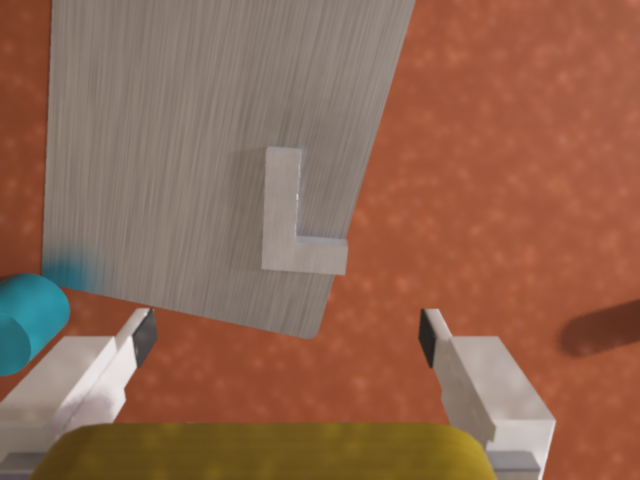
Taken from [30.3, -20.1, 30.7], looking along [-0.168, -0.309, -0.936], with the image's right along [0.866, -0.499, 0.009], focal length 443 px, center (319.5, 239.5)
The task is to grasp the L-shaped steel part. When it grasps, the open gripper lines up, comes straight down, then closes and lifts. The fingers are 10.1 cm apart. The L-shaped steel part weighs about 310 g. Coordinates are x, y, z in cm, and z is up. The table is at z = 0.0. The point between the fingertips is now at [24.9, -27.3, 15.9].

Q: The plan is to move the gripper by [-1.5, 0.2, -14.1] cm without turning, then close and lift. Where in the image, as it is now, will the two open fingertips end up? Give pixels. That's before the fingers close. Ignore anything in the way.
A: [205, 221] and [352, 222]

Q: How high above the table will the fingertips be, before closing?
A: 1.8 cm

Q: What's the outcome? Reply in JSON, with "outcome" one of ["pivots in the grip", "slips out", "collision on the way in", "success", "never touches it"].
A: {"outcome": "never touches it"}

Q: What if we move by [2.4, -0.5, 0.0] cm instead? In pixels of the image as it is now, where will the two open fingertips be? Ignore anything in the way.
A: [215, 304] and [482, 304]

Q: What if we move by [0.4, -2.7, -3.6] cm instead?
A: [222, 321] and [434, 322]

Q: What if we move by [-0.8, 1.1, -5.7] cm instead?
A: [167, 253] and [369, 254]

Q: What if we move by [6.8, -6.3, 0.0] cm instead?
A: [389, 367] and [639, 367]

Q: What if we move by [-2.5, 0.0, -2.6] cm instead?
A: [129, 318] and [355, 318]

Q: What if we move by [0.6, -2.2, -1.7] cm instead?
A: [211, 334] and [443, 334]

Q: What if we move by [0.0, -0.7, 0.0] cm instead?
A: [167, 337] and [427, 337]
